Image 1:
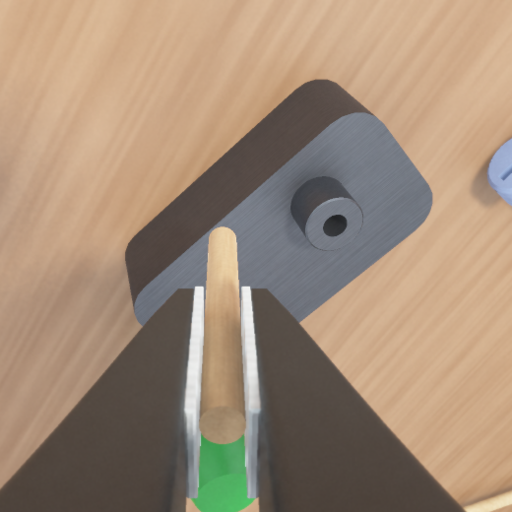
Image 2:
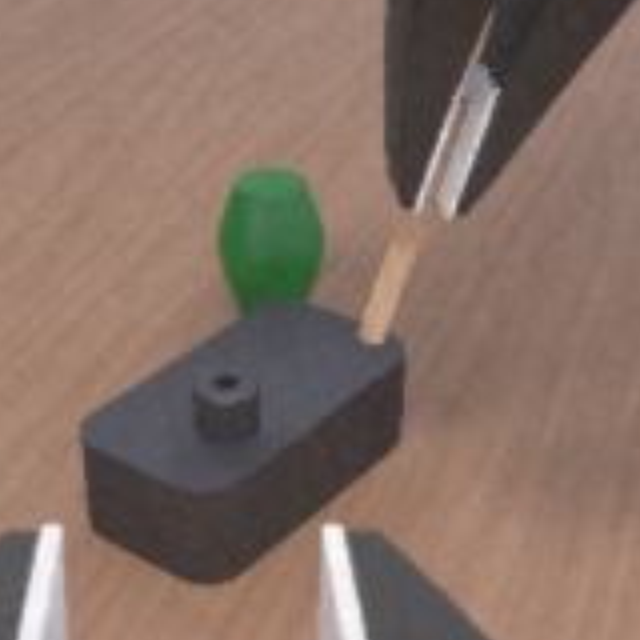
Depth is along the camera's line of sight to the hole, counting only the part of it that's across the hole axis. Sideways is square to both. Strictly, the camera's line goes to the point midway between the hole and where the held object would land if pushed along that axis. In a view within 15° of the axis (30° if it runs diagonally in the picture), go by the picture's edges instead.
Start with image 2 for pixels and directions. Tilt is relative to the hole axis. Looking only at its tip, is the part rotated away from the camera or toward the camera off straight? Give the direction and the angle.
Away from the camera, 6.9°
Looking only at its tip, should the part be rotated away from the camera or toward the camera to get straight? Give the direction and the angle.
Toward the camera, 6.9°
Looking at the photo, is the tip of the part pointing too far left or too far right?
It's pointing too far left.
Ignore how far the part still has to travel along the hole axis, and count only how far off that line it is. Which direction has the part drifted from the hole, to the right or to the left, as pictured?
It has drifted to the right.
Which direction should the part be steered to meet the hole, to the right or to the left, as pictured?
It should be steered to the left.
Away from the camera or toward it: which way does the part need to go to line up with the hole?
away
